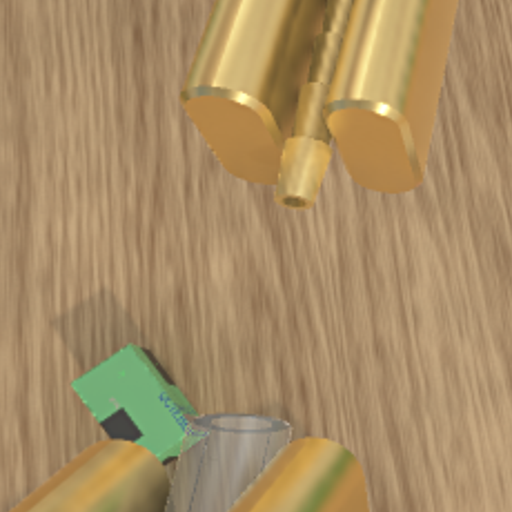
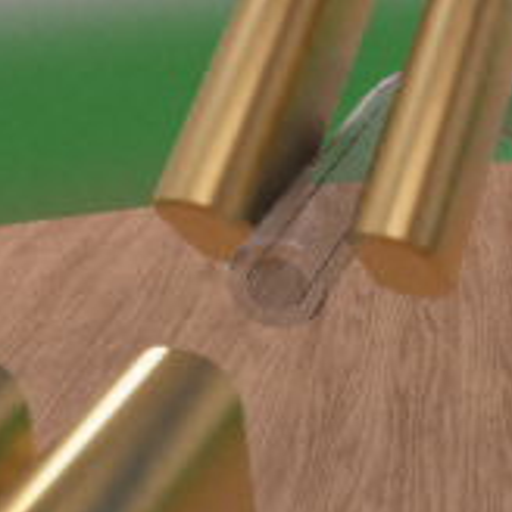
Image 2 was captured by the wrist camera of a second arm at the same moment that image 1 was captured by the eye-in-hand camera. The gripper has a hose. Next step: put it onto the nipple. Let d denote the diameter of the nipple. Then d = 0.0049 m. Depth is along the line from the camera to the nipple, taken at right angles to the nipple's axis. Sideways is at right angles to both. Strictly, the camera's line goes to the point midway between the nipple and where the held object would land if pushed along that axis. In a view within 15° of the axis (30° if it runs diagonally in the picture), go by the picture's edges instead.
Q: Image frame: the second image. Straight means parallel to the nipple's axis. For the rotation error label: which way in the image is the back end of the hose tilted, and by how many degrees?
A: Left, 2.0°
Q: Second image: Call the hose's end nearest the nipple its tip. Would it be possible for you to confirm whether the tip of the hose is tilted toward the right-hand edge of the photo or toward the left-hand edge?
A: It is tilted toward the right-hand edge.
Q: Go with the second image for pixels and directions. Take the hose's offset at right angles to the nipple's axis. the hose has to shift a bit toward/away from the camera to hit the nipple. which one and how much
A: toward, 1.8 mm
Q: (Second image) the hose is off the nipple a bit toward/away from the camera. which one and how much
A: away, 1.8 mm
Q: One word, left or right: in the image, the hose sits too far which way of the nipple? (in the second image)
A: right
